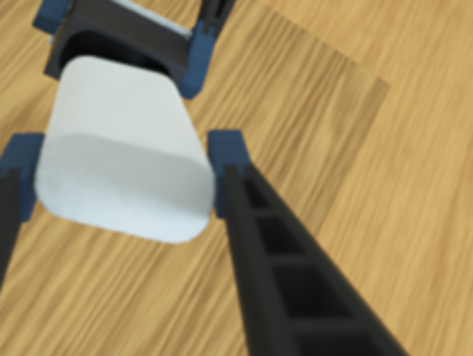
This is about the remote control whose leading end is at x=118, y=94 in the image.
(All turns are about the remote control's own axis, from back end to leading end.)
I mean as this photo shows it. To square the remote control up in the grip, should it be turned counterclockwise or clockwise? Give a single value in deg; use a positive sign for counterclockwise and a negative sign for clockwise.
16
